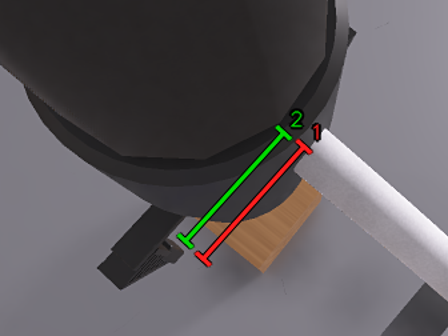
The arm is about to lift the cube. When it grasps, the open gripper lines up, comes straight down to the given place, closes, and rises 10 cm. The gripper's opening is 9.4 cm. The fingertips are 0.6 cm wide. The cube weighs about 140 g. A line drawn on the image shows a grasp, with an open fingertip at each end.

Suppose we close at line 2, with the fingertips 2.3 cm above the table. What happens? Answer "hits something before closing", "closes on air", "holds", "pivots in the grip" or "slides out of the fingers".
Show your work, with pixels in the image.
Open fingertips: (185, 241) and (283, 132)
Way in: clear.
The fingers overlap it by 3.9 cm from their tips.
Width at the pads: 6.1 cm
Once gripped, the pads press on it head-on.
Weight: about 140 g
Center of mass: (253, 201), 1.7 cm horizontally from the middle of where it's gripped
The pads can hold that.
Answer: holds
